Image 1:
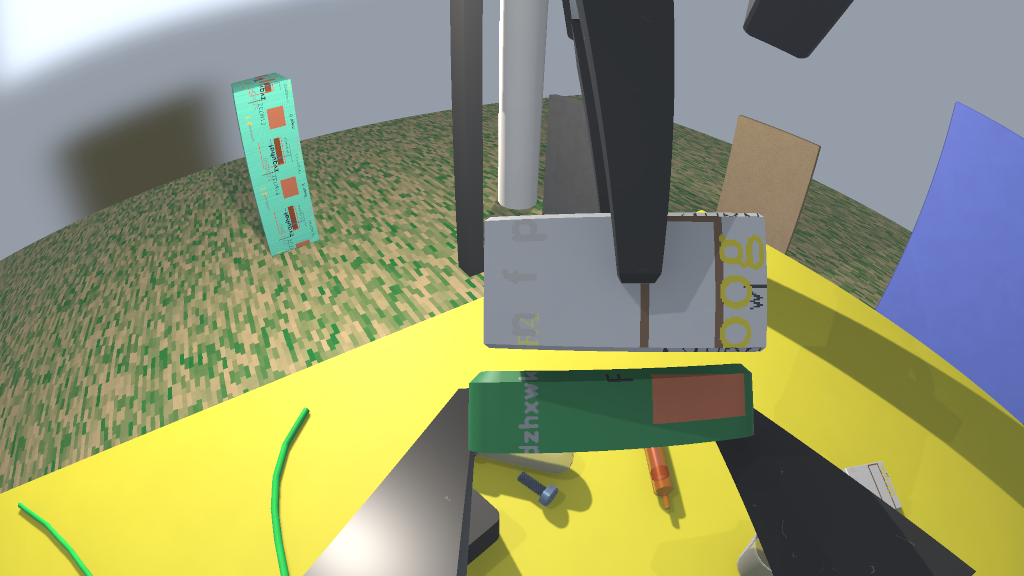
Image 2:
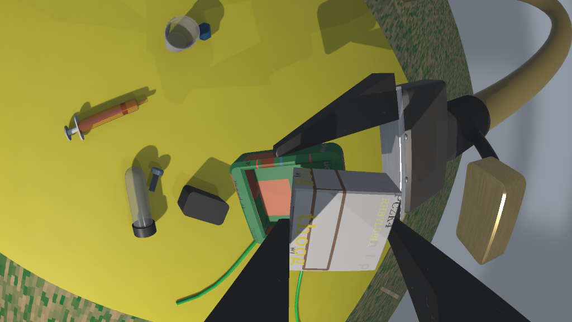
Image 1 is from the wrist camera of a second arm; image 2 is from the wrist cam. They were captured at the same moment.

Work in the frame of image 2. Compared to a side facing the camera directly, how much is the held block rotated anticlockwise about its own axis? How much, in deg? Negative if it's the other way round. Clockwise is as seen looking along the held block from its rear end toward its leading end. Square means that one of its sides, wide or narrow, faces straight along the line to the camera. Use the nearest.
-23

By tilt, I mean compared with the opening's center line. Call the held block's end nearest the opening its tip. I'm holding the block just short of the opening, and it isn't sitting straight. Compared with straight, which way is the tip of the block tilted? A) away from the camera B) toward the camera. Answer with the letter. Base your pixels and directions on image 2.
A

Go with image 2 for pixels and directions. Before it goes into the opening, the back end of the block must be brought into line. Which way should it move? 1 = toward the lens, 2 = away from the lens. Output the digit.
2

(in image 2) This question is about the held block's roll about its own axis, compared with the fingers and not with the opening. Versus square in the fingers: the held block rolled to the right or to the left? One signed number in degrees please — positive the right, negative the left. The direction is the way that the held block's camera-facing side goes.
4

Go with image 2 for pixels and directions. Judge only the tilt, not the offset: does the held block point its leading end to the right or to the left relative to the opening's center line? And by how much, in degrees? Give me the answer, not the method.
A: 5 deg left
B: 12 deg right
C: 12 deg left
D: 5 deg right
C

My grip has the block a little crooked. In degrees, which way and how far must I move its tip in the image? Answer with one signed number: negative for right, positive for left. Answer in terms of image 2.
-12°

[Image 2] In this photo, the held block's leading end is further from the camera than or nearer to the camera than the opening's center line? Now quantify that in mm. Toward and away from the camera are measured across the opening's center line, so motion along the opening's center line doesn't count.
Nearer, 7.6 mm

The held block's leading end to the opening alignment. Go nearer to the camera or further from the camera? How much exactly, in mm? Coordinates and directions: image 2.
Further, 7.6 mm

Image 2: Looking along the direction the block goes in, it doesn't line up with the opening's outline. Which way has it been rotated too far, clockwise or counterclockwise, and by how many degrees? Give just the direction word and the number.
clockwise 16

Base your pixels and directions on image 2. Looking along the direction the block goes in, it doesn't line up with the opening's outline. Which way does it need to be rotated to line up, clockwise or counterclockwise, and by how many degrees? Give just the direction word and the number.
counterclockwise 16
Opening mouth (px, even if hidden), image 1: (604,376)
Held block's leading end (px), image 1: (624,339)
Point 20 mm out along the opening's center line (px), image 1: (601,303)
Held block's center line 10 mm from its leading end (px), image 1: (625,292)
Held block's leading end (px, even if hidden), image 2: (334,210)
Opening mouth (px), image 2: (292,204)
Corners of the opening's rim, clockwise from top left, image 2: (243,171), (328,162), (338,234), (264,236)
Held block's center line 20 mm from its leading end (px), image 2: (341,233)
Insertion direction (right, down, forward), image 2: [0.24, -0.42, 0.87]
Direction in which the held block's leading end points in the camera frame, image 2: [0.03, -0.38, 0.92]
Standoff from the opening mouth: 6.5 mm
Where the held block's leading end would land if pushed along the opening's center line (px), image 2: (335,203)
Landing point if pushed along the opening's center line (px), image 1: (625,370)
